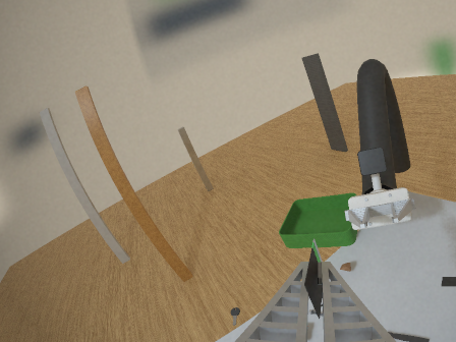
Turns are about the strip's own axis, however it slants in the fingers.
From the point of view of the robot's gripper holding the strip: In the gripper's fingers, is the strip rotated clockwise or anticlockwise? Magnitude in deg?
anticlockwise, 17 deg

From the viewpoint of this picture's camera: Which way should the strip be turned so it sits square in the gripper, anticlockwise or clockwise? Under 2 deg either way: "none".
clockwise

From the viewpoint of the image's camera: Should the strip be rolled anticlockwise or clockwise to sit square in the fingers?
clockwise
